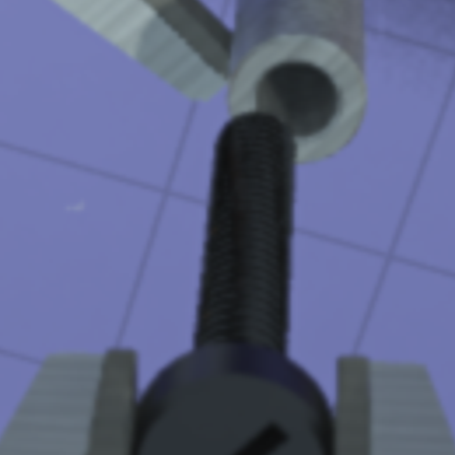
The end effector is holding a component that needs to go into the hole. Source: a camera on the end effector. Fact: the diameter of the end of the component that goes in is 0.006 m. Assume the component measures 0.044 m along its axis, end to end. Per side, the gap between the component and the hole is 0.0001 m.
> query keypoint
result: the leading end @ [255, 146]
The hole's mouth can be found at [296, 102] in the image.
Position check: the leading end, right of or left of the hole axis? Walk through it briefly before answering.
Leading end at [255, 146], hole at [296, 102]
Gap along the axis ≈ 8.6 mm
Pushed straight in, it lands at [259, 100]
Its miss has a component of 37.5 px left
Scale that way ≈ 13.39 px/mm
Offset = 37.5 / 13.39 = 2.8 mm
Answer: Left
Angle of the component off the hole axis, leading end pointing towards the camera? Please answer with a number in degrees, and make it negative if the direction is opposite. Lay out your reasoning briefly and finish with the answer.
Leading end at [255, 146]
30 mm back along its center line: [240, 348]
If it were straight, that would be at [240, 346]
The difference has a component of 2.4 px farther from the camera
At about 14.84 px/mm, that's 2.4 / 14.84 = 0.2 mm
Its back end leans asin(0.2 / 30) = 0° that way
Answer: 0
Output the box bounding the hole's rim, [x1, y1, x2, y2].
[254, 63, 338, 140]
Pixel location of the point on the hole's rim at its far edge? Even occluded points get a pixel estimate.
[294, 140]
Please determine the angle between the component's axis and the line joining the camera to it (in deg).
24°
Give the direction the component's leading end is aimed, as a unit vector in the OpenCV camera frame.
[0.00, -0.35, 0.94]
